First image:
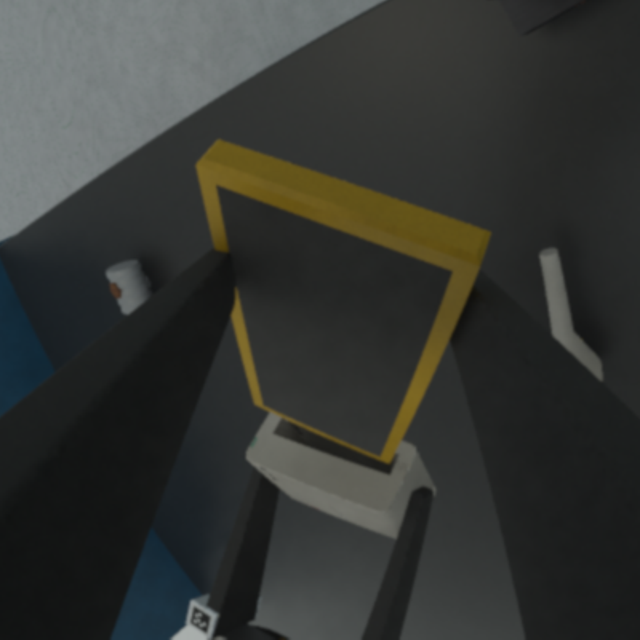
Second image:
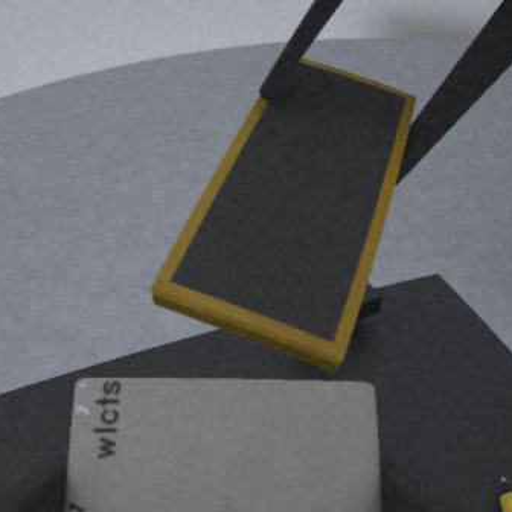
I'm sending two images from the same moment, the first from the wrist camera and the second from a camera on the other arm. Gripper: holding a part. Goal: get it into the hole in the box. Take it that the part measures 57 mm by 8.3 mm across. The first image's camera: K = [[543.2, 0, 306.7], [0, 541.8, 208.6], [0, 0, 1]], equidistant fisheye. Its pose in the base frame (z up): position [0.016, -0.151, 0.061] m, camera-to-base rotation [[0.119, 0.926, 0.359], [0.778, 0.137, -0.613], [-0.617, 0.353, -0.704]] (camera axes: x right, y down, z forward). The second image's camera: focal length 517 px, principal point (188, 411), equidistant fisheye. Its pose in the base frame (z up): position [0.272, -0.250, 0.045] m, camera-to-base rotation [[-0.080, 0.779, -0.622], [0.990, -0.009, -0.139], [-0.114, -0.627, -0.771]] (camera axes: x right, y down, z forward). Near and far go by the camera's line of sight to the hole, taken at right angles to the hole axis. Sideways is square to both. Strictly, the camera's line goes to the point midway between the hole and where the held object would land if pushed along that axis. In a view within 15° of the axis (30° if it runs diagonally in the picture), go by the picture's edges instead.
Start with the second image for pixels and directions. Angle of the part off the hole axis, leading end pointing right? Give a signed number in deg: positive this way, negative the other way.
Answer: -21
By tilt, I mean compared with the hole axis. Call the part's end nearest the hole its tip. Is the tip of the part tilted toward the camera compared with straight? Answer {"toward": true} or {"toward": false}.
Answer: {"toward": true}
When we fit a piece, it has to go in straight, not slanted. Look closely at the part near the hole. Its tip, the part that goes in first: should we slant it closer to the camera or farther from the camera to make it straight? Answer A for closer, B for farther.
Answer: B
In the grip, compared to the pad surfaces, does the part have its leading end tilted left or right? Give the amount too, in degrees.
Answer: 0 degrees
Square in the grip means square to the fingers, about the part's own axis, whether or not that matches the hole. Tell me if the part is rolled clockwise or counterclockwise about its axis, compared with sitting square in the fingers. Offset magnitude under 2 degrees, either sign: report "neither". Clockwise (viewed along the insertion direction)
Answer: Clockwise
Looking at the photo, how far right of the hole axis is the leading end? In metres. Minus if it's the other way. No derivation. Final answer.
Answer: 0.0043
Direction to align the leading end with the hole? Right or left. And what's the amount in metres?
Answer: 0.0043 m left
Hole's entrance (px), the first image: (332, 444)
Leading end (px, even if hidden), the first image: (324, 426)
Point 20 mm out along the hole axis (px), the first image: (317, 424)
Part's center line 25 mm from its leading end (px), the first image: (326, 404)
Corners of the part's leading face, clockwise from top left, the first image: (266, 392), (393, 447), (387, 460), (258, 404)
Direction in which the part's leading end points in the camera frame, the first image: [0.01, 0.66, 0.75]
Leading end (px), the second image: (242, 332)
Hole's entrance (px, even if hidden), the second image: (226, 405)
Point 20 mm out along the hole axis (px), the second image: (227, 336)
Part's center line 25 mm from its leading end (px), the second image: (272, 264)
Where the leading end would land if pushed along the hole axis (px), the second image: (243, 405)
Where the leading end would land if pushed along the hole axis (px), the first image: (341, 447)
